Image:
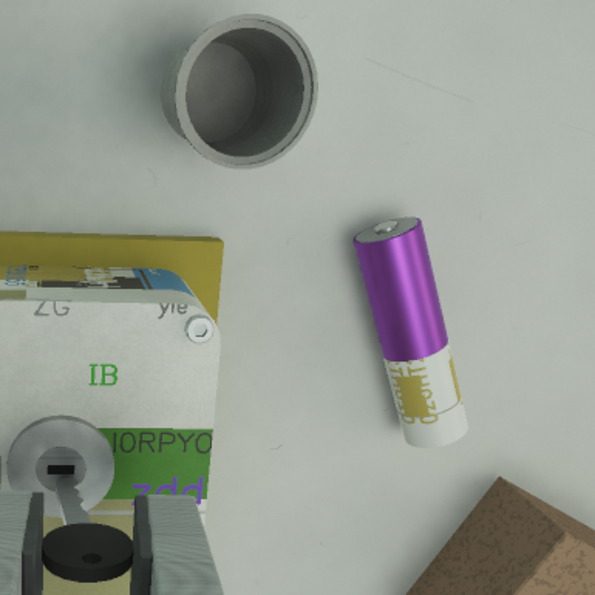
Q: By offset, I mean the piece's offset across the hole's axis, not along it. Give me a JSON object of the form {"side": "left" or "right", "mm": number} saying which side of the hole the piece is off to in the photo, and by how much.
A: {"side": "right", "mm": 1.2}
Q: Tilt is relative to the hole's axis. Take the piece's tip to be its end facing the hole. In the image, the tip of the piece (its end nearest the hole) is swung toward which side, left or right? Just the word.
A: left
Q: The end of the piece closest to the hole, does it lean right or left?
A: It leans left.
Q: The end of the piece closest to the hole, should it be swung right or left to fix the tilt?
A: It should be swung right.
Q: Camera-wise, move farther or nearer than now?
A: Nearer
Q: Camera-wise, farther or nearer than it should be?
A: Farther
